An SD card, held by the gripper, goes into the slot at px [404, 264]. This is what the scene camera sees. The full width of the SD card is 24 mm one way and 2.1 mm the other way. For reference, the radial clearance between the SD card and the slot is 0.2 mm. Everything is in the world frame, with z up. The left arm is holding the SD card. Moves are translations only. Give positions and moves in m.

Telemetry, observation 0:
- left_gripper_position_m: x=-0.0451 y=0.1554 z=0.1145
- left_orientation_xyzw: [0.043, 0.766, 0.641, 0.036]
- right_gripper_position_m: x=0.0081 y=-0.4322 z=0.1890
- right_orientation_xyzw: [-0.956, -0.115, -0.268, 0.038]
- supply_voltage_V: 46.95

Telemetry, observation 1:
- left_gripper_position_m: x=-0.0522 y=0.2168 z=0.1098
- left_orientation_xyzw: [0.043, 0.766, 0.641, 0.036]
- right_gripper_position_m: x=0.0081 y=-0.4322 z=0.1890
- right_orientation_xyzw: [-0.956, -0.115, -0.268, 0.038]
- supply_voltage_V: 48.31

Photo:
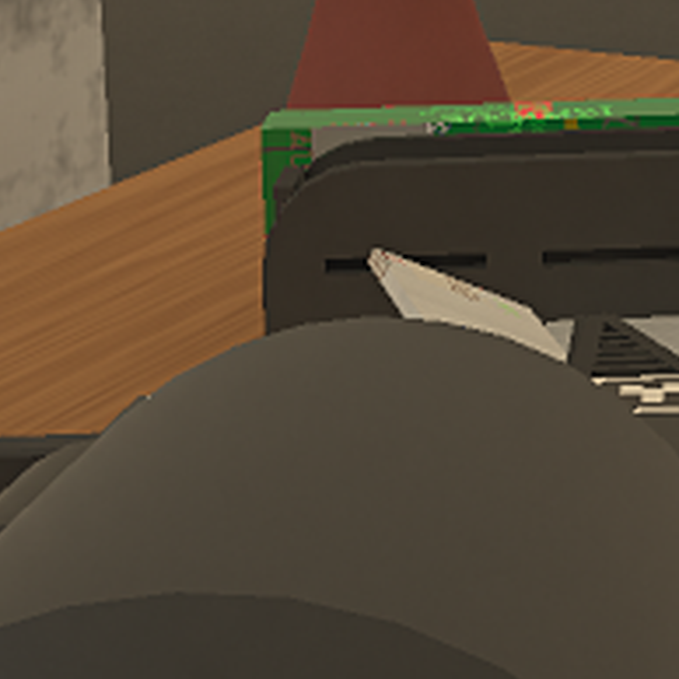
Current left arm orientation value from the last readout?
[0.043, 0.766, 0.641, 0.036]

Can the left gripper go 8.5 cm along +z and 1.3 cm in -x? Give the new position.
x=-0.0652 y=0.2168 z=0.1948
